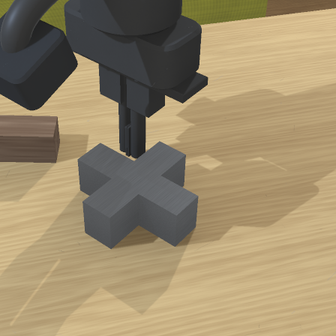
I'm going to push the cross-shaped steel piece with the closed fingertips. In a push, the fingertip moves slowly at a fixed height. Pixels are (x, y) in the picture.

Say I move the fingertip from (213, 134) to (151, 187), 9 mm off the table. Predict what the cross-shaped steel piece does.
It slides along with almost no turn.
